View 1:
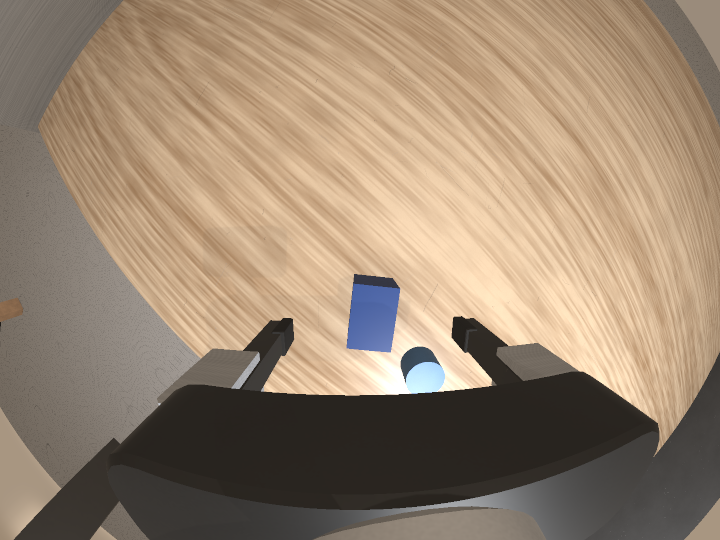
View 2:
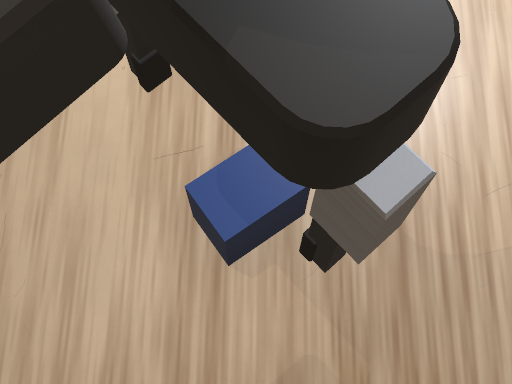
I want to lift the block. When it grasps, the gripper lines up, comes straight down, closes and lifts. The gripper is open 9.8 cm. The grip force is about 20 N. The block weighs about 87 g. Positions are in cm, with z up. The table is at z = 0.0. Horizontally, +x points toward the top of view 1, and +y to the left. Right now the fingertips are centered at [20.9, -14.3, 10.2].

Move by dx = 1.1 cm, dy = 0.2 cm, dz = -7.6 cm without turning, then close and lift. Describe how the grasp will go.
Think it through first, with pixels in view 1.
Open fingertips: [309, 286] and [423, 286]
Their height above the table: 2.6 cm
Way in: clear.
The fingers overlap it by 2.3 cm from their tips.
Width at the pads: 3.6 cm
Once gripped, the pads press on it head-on.
Weight: about 87 g
Center of mass: [371, 310], 2.3 cm horizontally from the middle of where it's gripped
The pads can hold that.
Answer: It's held firmly, and lifts cleanly.

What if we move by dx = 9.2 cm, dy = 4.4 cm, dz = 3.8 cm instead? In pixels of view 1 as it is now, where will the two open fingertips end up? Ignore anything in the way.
[189, 170] and [390, 158]

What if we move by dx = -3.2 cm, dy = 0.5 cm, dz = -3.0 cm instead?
[298, 356] and [430, 354]

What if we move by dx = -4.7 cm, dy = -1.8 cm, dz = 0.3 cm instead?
[325, 398] and [470, 391]

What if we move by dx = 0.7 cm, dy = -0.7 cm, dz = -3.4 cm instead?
[312, 304] and [447, 303]

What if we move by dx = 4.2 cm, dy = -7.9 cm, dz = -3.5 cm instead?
[414, 255] and [531, 256]

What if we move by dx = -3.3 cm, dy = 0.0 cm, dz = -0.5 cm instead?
[298, 372] and [445, 370]

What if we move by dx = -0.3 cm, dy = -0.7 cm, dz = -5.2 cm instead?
[316, 310] and [439, 309]

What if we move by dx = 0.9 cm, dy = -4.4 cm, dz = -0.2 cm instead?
[365, 314] and [512, 309]
